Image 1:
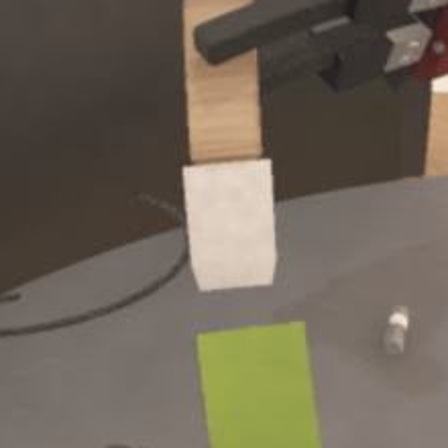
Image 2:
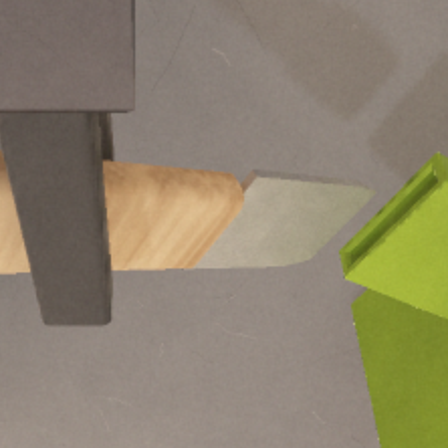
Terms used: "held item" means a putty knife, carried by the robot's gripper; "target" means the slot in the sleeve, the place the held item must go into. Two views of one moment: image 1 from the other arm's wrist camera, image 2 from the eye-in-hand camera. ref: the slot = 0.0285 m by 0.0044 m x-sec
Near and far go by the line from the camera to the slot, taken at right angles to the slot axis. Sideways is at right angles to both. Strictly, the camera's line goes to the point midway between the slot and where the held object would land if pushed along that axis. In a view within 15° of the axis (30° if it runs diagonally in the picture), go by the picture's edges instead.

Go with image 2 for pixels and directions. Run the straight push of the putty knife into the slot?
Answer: Not yet. Swing the putty knife's rear end 11.7° toward the top of the picture and 23.6° away from the viewer, pivoting on its tip. Move the putty knife 5.7 mm toward the top of the picture and 3.7 mm away from the viewer. Then push it straight in.
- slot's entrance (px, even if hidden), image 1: x=250, y=330
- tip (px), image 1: x=235, y=287
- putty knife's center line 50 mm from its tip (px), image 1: x=224, y=130
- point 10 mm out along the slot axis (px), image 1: x=246, y=300
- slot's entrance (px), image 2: x=387, y=219
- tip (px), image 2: x=340, y=226
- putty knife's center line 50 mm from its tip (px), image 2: x=173, y=221
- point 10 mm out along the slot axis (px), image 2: x=355, y=204
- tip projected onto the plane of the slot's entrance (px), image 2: x=383, y=245
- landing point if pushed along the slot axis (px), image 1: x=240, y=327
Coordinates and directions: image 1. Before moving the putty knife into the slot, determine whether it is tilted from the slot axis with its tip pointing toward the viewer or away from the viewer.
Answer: away
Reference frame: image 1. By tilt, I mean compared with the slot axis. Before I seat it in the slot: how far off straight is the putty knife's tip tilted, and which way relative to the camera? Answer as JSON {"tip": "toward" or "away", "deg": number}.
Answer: {"tip": "away", "deg": 26.1}
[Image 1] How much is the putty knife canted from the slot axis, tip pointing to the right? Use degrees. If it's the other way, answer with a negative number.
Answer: -2.1
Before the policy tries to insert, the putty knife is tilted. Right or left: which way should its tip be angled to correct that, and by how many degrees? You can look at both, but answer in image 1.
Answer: Right, 2.1 degrees
